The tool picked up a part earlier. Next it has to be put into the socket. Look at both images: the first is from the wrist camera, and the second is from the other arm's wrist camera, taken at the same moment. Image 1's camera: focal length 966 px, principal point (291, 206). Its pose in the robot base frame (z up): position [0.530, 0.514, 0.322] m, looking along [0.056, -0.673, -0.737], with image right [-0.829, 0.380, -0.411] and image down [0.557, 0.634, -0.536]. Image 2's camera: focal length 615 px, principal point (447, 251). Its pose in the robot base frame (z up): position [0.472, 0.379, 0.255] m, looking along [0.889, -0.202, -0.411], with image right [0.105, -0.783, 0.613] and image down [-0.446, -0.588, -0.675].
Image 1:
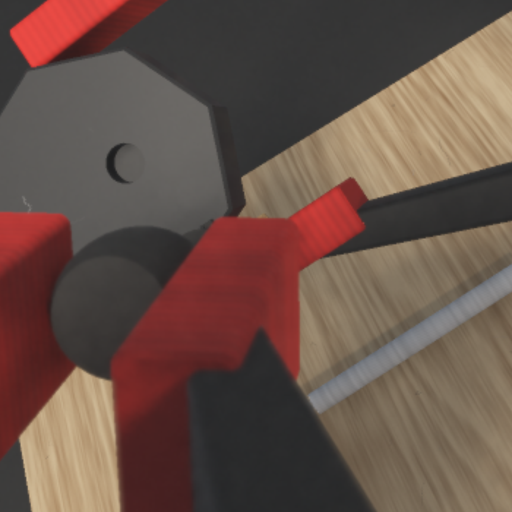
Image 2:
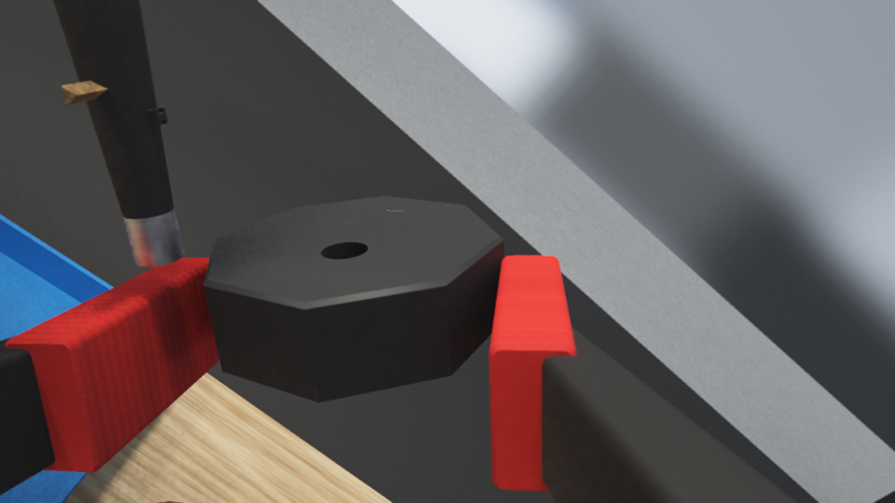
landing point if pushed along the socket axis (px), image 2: (165, 281)
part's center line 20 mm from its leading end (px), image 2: (128, 126)
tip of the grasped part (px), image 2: (160, 258)
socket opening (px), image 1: (125, 163)
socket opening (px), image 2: (344, 250)
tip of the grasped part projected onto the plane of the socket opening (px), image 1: (249, 235)
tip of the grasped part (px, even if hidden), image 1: (246, 237)
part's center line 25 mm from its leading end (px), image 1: (219, 252)
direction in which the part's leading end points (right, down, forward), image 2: [0.05, 0.93, 0.36]
